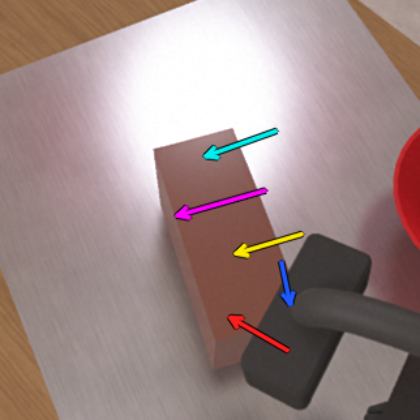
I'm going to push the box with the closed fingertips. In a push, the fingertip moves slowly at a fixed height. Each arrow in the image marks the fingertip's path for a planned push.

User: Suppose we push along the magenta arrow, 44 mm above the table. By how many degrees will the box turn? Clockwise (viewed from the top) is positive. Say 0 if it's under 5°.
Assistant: -37
